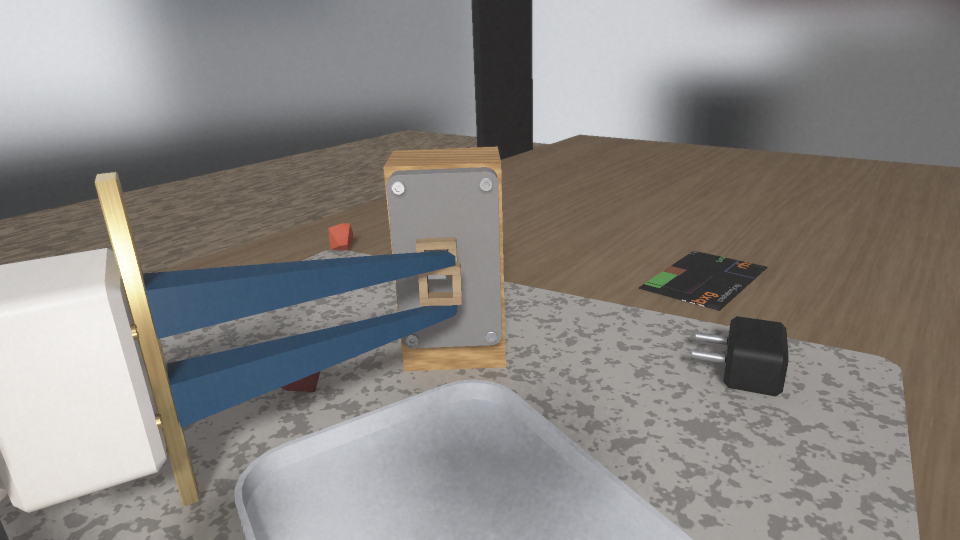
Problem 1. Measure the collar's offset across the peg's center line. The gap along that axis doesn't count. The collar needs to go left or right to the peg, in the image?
Left
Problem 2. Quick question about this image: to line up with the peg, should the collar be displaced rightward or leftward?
It should be displaced leftward.
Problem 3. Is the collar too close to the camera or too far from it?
Too far
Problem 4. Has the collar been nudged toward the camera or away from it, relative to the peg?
Away from it
